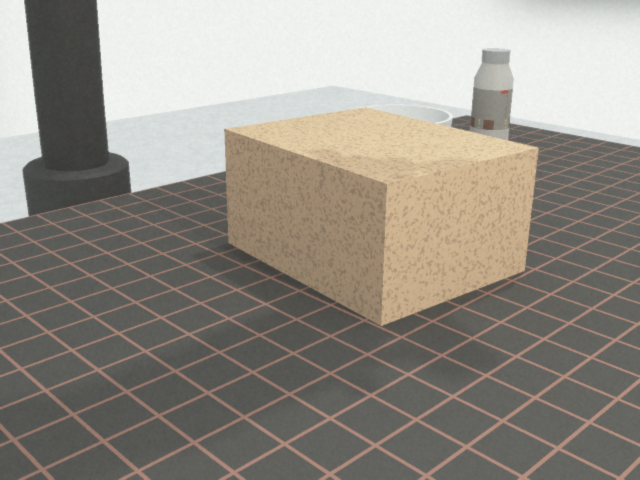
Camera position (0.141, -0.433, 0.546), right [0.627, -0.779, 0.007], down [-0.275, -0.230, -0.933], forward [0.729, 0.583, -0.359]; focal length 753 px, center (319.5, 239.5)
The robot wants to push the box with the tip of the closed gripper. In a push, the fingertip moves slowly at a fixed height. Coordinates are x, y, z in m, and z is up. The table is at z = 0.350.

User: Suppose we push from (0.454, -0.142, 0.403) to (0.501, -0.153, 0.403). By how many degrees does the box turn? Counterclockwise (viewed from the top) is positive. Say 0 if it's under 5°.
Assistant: 0
